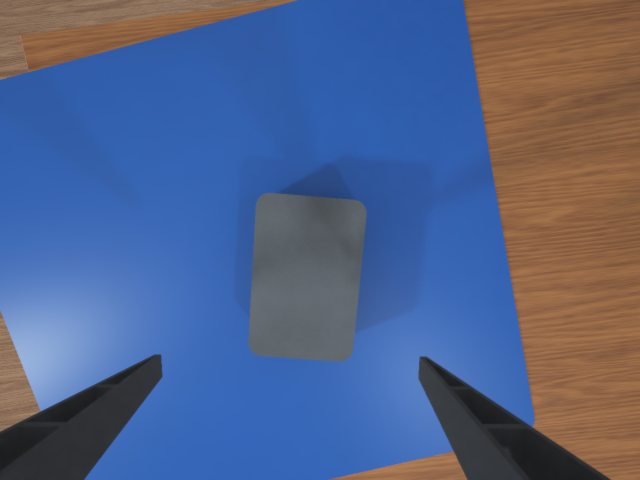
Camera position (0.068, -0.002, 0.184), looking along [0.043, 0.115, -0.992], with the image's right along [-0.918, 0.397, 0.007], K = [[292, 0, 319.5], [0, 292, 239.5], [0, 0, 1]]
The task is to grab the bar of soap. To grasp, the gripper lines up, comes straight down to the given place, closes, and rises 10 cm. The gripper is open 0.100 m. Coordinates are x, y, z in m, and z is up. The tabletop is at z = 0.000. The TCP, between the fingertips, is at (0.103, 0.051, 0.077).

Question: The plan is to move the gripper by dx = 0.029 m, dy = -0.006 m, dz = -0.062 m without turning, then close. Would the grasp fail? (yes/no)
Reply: yes

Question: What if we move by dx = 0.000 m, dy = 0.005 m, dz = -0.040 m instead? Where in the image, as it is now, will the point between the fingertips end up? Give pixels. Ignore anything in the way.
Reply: (301, 333)

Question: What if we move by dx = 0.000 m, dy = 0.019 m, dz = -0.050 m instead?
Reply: (312, 346)
